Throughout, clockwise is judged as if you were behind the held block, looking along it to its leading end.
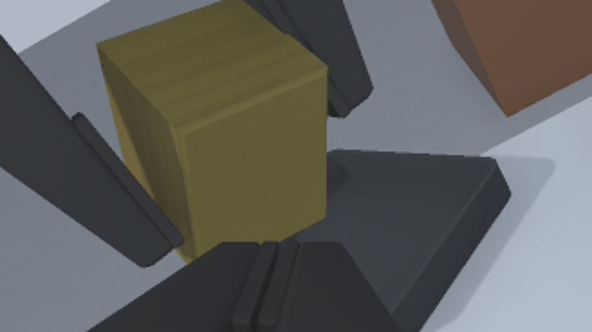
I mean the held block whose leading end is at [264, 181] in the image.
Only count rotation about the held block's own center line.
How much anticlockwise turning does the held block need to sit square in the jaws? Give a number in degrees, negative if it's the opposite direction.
-18
